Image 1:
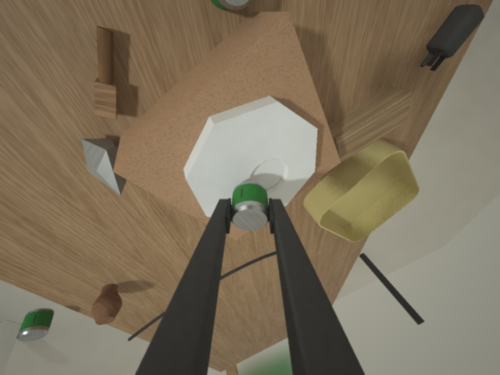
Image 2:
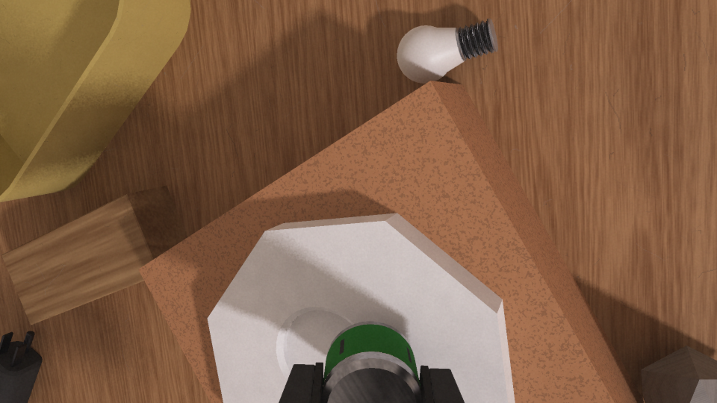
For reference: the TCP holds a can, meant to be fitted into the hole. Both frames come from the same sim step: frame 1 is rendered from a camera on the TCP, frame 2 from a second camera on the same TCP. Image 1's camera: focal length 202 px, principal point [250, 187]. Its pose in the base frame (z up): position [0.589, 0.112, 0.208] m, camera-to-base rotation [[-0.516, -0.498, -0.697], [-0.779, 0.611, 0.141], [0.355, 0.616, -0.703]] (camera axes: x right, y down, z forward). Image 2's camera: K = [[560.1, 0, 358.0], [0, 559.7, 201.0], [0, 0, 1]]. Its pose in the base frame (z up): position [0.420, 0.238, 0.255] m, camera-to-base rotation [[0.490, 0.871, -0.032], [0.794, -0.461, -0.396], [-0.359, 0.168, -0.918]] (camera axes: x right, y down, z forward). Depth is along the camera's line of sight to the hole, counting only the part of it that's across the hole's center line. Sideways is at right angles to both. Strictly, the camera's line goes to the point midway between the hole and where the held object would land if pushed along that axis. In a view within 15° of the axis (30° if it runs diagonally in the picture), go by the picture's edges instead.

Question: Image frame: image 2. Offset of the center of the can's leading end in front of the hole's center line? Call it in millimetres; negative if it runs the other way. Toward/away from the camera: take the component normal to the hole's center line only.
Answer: 17.4
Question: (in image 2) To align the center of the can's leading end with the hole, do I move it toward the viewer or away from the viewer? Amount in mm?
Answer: 17.4 mm away
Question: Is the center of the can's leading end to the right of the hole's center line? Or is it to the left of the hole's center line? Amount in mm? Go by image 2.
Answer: 13.1 mm right
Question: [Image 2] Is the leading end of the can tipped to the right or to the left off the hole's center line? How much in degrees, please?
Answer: 17° left
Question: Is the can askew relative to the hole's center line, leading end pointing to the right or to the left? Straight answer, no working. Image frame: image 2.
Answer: Left
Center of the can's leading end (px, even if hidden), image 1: [250, 193]
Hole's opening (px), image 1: [268, 177]
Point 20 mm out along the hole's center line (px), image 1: [278, 191]
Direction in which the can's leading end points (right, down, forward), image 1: [0.00, -0.66, 0.75]
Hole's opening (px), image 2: [322, 357]
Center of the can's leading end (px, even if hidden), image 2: [370, 360]
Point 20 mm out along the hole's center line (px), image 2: [297, 382]
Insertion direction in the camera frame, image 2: [0.36, -0.17, 0.92]
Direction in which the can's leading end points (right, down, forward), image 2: [0.00, -0.19, 0.98]
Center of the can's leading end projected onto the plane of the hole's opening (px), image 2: [376, 352]
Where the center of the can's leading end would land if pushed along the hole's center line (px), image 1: [247, 188]
